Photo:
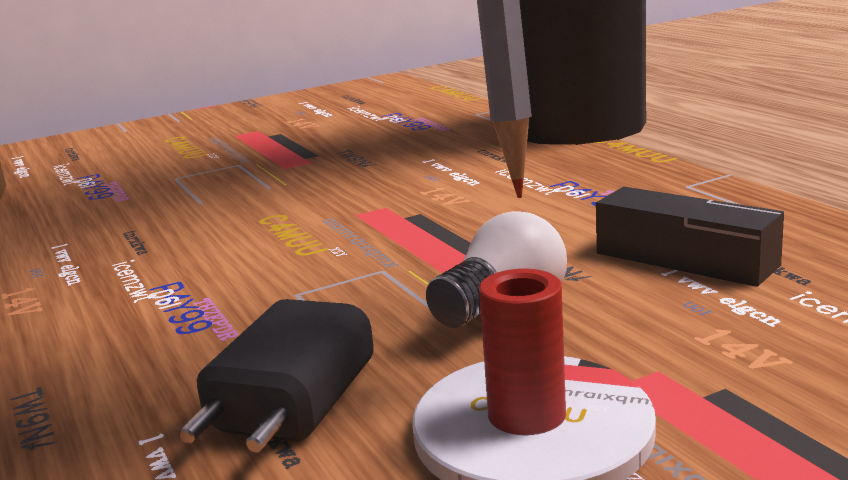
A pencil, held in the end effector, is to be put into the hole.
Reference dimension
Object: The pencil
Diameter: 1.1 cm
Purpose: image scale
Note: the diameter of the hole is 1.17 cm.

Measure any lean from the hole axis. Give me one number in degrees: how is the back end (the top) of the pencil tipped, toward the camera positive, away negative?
-8°

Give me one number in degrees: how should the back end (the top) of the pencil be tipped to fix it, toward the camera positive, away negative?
+8°

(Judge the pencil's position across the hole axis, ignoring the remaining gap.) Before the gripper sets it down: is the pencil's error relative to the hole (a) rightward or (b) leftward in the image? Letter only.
a

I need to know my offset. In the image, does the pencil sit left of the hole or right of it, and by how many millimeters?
Right of it, 1.0 mm

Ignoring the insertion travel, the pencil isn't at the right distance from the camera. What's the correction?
Bring it closer to the camera.

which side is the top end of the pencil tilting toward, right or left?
left

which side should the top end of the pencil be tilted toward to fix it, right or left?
right
